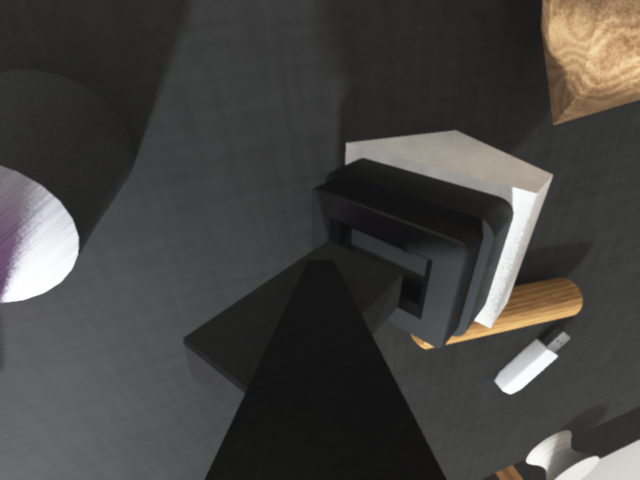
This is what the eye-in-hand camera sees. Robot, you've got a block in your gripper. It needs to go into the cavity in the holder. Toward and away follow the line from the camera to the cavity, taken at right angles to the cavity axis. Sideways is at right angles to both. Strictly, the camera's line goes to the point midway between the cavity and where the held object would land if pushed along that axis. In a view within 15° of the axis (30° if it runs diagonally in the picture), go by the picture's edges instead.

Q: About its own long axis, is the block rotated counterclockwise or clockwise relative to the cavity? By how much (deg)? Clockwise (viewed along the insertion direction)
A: 0.0°
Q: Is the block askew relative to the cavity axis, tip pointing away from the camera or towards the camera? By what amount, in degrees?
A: away, 2.9°
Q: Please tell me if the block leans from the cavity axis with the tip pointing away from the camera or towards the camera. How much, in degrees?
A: away, 2.9°
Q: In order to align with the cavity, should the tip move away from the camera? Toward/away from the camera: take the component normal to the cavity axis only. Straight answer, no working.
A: no
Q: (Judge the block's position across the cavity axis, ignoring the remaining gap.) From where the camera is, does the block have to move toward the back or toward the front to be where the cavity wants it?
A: front
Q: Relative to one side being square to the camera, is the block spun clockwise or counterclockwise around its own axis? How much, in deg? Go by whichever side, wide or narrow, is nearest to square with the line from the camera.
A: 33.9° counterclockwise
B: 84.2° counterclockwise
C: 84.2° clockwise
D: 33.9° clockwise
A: A
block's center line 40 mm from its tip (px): (240, 376)
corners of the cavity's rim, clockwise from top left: (335, 226), (423, 264), (414, 309), (334, 268)
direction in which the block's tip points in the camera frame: [0.62, -0.41, 0.67]
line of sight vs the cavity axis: 46.5°
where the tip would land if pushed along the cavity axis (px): (368, 267)
